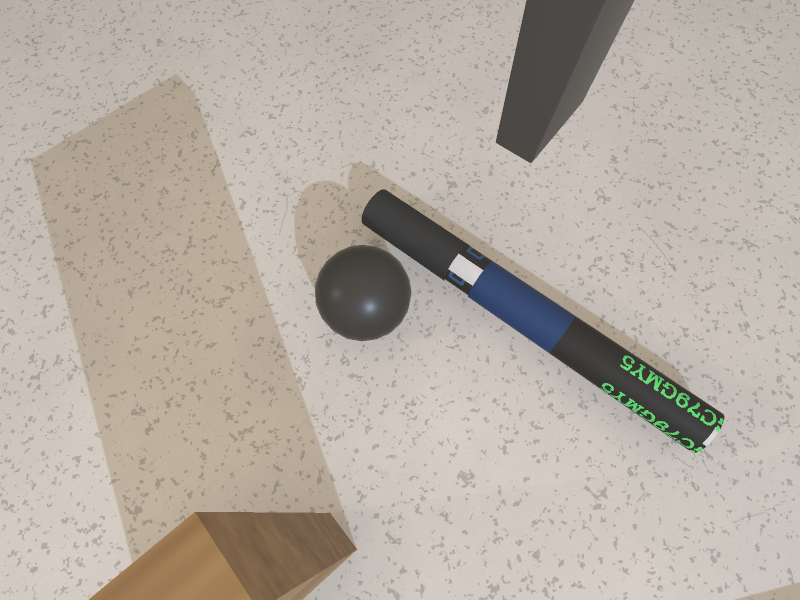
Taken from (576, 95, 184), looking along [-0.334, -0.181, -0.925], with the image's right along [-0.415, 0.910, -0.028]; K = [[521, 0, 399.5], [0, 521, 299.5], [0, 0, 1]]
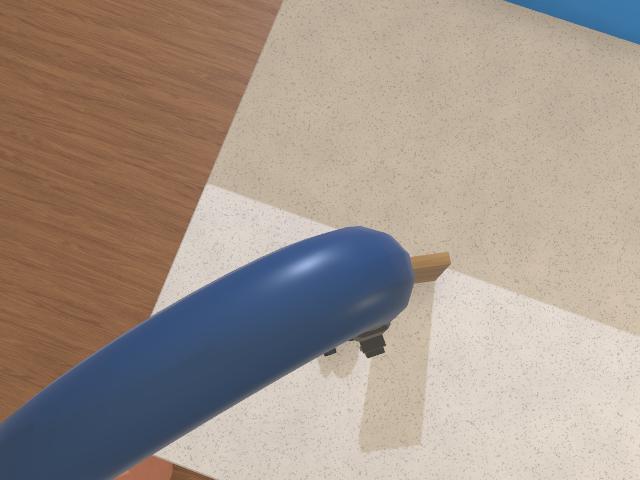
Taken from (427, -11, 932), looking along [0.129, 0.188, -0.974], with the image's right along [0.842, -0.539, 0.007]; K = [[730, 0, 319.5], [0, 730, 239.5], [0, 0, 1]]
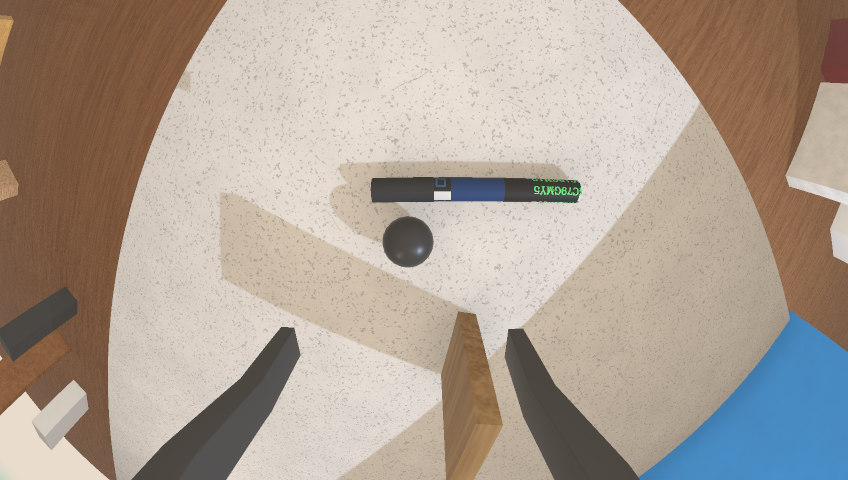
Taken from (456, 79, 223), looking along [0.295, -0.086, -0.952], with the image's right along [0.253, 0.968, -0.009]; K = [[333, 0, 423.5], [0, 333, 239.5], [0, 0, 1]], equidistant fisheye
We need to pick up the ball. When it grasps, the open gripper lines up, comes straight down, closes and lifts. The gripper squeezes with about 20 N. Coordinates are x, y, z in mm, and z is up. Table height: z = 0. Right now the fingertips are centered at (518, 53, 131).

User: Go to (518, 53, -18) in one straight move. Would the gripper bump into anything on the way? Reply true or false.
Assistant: true
